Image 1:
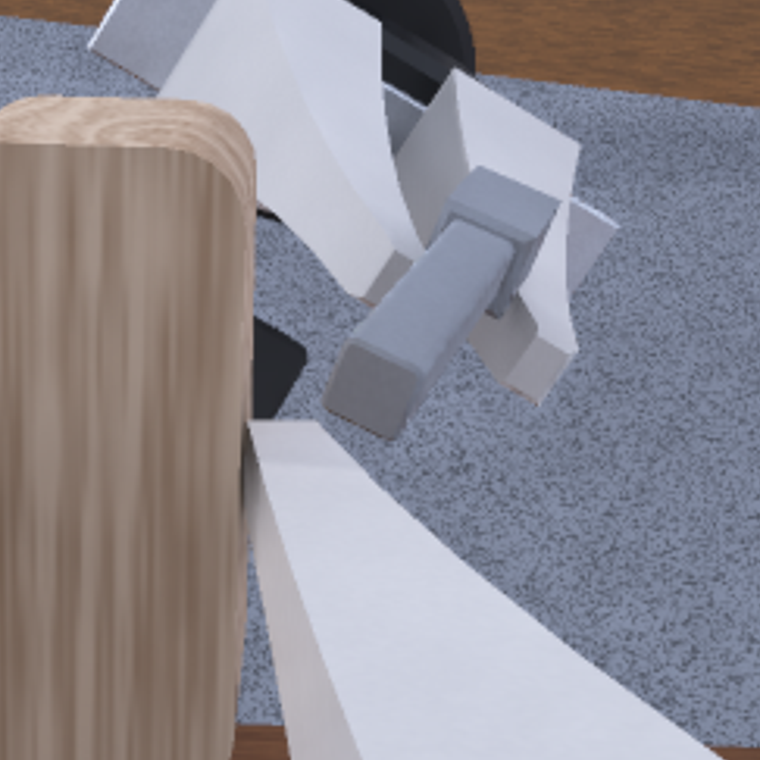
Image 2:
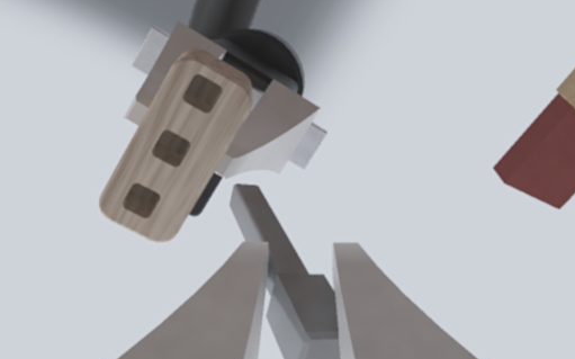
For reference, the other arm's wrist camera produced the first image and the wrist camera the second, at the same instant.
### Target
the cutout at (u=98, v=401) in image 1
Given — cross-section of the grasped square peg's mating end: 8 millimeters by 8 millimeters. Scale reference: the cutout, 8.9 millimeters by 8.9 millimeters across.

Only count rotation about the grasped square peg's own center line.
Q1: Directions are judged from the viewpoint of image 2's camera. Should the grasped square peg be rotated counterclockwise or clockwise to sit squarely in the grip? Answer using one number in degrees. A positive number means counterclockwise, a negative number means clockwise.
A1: 14

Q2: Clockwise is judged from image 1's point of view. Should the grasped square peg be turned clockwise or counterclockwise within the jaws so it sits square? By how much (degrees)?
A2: 14° clockwise

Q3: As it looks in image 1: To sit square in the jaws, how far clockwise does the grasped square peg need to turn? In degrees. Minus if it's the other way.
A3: 14

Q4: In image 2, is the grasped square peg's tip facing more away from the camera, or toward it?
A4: Away
